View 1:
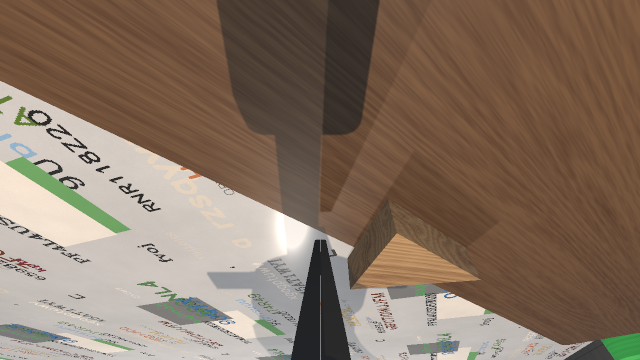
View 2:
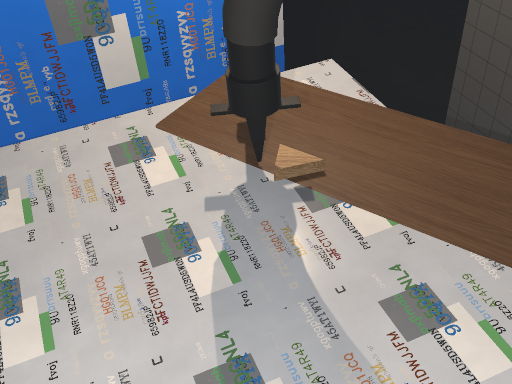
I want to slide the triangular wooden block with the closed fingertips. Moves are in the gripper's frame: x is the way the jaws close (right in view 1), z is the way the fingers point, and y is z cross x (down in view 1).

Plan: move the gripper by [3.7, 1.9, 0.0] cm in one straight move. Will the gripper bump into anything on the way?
Yes.
